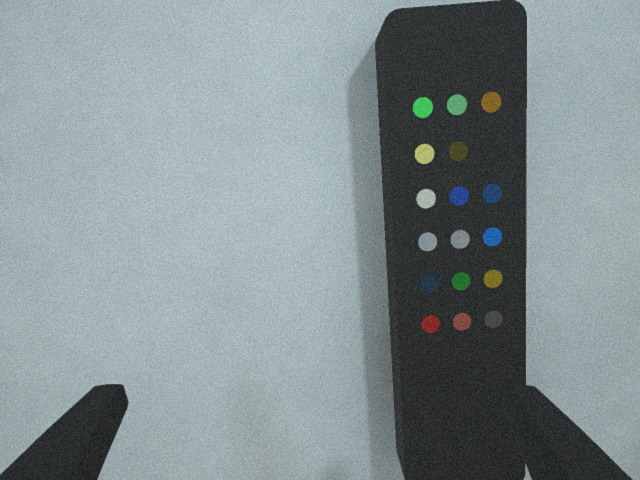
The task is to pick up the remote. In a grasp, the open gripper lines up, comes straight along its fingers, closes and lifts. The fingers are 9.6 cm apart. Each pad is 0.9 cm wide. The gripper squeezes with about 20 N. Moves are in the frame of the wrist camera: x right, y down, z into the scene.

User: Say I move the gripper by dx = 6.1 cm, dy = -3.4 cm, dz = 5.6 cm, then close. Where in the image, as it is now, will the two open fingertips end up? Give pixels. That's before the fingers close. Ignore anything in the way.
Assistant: (351, 253) and (599, 254)

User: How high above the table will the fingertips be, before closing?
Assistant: 1.4 cm

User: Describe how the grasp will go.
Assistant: It's held firmly, and lifts cleanly.

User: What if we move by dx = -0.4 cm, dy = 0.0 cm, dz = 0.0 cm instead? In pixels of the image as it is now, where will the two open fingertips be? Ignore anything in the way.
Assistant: (111, 393) and (489, 394)

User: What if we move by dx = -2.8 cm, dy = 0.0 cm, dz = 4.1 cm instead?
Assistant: (100, 351) and (375, 352)
